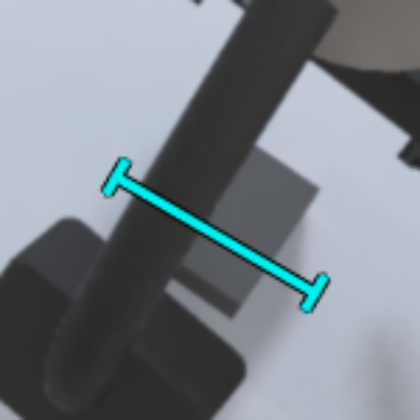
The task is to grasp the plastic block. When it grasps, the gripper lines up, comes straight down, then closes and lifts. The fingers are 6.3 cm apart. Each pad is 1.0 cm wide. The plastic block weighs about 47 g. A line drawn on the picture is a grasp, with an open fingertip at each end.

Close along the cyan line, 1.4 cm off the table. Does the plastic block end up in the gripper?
Yes
